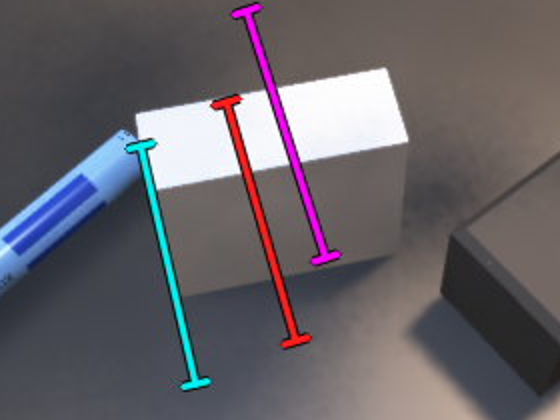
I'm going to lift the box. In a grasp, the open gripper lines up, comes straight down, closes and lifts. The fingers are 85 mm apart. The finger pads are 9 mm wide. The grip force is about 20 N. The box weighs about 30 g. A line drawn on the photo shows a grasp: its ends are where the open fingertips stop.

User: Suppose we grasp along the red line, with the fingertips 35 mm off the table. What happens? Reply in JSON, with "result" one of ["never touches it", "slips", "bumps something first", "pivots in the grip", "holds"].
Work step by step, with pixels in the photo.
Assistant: Open fingertips: (226, 102) and (295, 341)
Way in: clear.
The fingers overlap it by 30 mm from their tips.
Width at the pads: 27 mm
Once gripped, the pads press on it head-on.
Weight: about 30 g
Center of mass: (277, 189), 8 mm horizontally from the middle of where it's gripped
The pads can hold that.
Answer: {"result": "holds"}
